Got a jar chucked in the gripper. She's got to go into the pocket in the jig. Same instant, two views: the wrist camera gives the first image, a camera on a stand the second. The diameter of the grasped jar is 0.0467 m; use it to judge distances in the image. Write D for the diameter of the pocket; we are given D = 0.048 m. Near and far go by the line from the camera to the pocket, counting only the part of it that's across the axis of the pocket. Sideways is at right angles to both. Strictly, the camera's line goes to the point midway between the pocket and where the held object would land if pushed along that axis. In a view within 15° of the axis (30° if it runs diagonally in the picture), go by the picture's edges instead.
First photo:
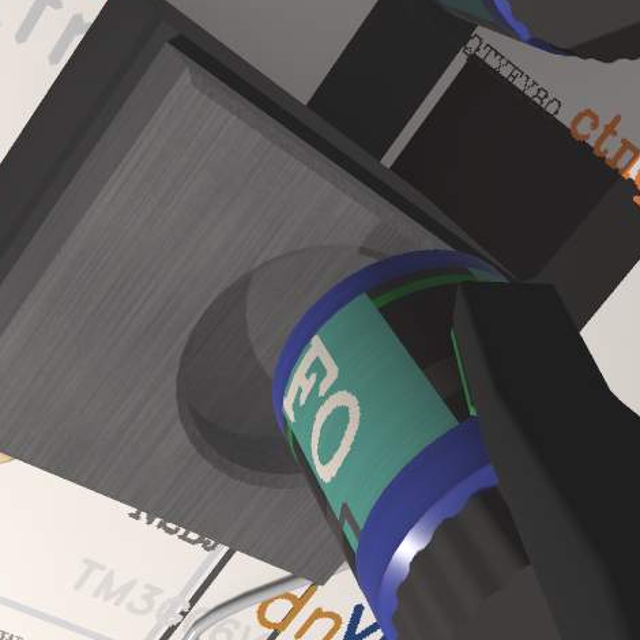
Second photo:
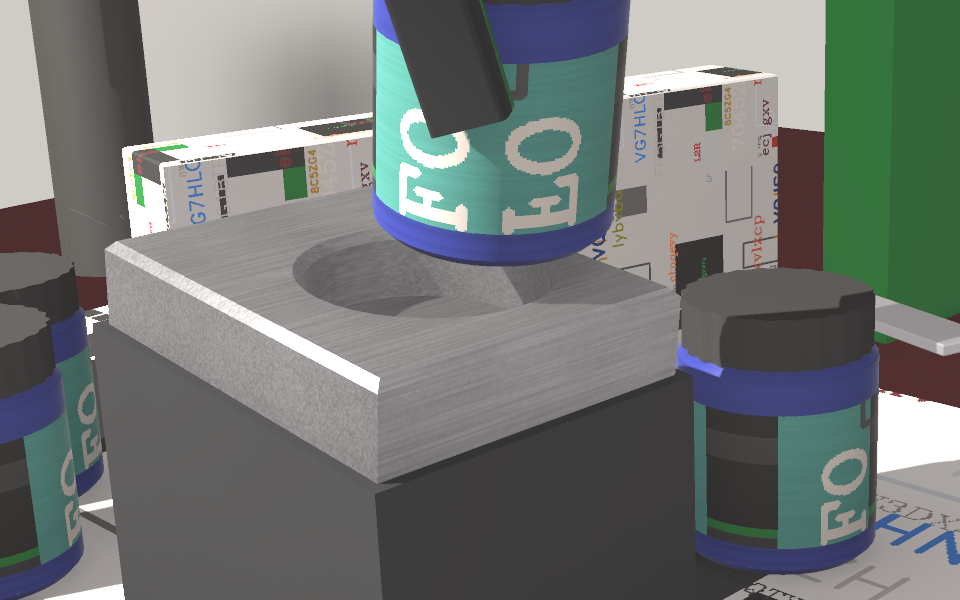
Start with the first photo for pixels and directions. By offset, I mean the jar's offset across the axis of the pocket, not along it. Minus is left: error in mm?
13.3 mm
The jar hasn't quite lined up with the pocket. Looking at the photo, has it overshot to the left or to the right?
It has overshot to the right.
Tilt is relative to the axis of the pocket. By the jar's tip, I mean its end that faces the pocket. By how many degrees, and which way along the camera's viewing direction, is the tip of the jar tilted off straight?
6° toward the camera
